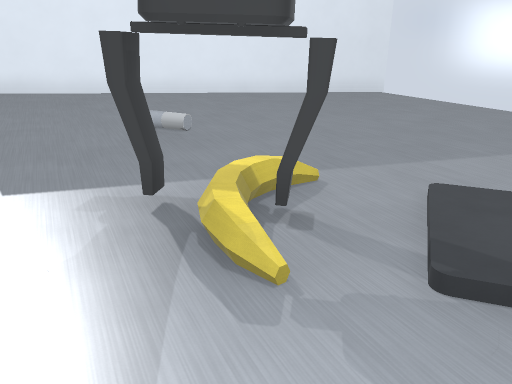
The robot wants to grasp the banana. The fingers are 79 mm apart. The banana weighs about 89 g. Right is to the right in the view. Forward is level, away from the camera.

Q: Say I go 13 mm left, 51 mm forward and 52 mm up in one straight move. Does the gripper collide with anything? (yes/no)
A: no
